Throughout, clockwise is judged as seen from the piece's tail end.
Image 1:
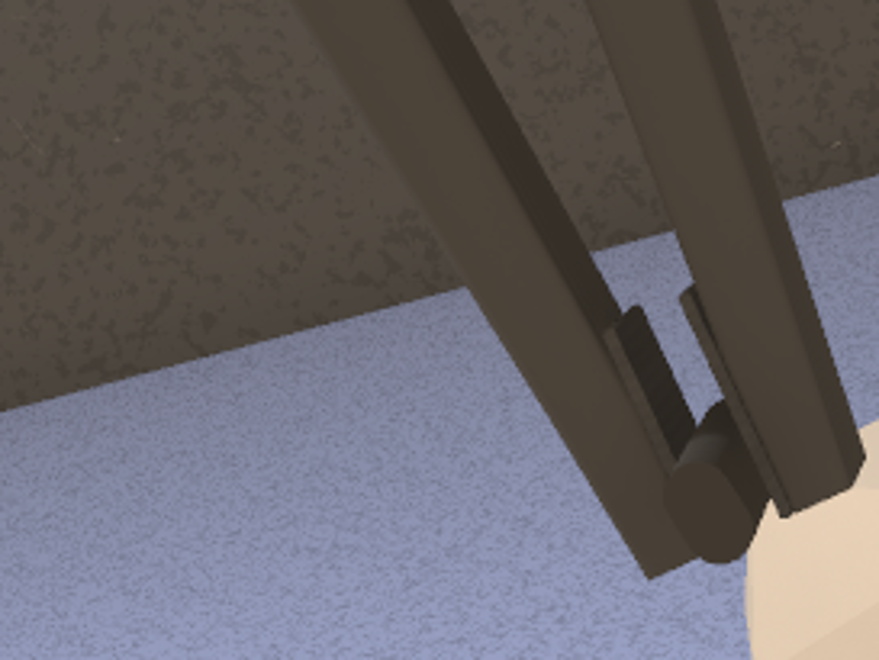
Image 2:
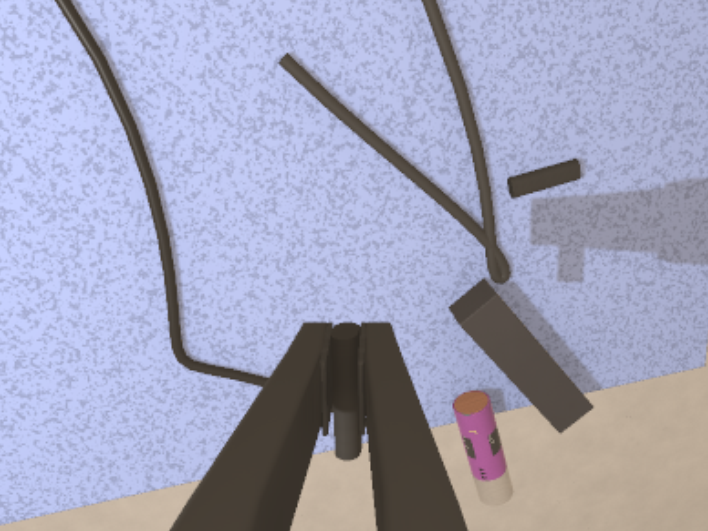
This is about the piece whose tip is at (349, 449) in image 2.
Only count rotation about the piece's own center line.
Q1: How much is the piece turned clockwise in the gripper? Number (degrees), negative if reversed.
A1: 8
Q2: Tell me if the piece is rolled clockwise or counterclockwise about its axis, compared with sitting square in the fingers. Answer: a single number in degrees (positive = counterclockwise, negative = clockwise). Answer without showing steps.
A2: -8
